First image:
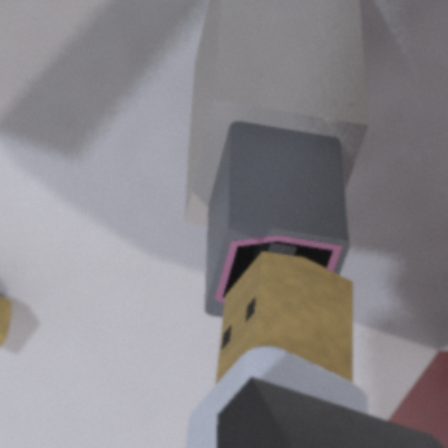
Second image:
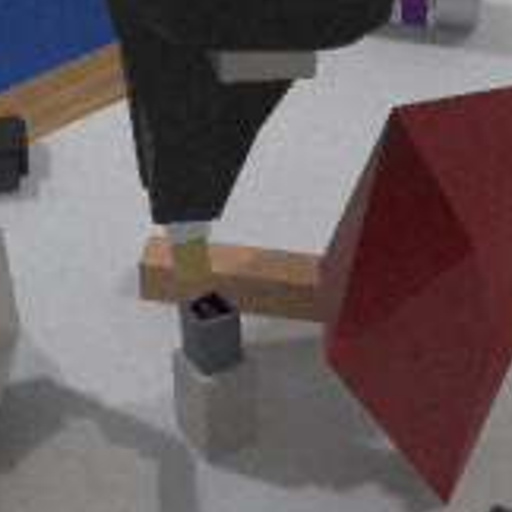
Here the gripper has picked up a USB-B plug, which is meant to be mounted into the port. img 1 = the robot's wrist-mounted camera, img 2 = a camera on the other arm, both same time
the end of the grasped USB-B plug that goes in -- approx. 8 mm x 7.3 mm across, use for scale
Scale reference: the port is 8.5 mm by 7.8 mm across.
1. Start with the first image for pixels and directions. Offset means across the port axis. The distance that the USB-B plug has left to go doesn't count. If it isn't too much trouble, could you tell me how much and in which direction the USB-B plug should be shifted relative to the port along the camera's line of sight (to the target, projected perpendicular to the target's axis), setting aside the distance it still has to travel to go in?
5.3 mm away from the camera
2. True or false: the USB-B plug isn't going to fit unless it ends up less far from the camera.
False
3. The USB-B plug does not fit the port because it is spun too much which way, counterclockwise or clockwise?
clockwise
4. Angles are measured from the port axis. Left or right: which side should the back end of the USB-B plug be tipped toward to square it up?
Right
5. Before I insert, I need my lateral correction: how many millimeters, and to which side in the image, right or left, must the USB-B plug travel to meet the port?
0.7 mm, left
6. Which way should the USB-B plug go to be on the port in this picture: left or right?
left
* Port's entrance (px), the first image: (274,279)
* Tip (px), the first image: (284,291)
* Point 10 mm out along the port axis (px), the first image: (276,364)
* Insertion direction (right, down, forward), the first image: [0.10, -0.67, 0.73]
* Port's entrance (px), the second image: (209,307)
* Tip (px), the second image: (192,270)
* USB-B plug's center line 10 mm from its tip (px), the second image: (186,234)
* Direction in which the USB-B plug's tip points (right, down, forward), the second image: [0.06, 0.64, 0.77]
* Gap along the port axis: 0.0073 m
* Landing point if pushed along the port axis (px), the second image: (194,296)
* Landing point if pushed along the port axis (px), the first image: (282,230)
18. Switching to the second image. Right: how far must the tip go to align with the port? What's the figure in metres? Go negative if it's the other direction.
0.0030
